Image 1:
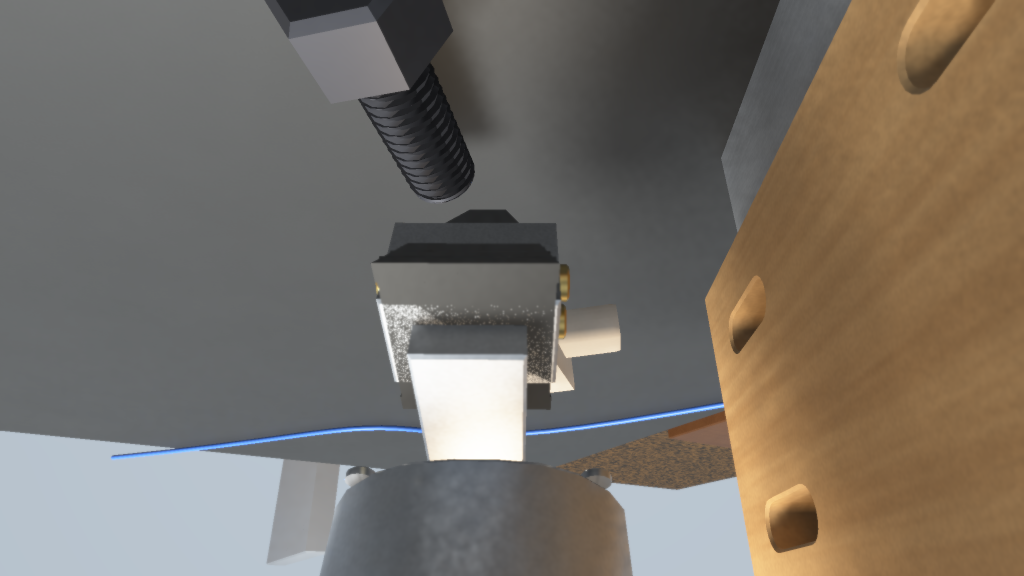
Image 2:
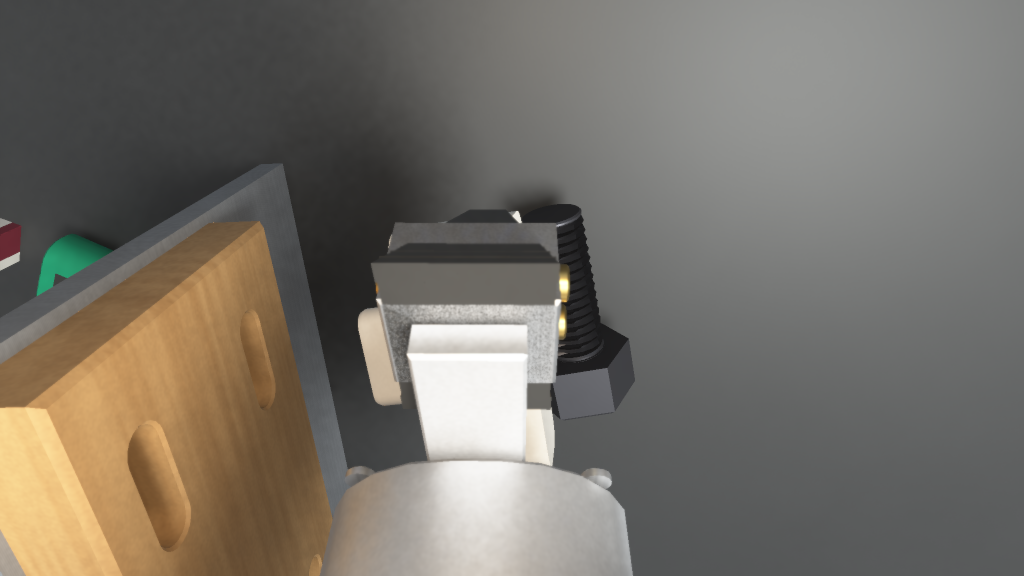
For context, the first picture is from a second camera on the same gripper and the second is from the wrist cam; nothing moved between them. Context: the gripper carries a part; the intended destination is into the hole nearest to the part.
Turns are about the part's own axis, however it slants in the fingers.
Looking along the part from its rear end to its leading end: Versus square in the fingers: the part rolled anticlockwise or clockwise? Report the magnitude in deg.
30° clockwise
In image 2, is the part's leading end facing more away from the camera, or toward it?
Away
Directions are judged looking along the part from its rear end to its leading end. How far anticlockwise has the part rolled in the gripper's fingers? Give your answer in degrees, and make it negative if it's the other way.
-30
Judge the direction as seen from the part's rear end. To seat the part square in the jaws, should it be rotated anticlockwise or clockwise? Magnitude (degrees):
30° anticlockwise
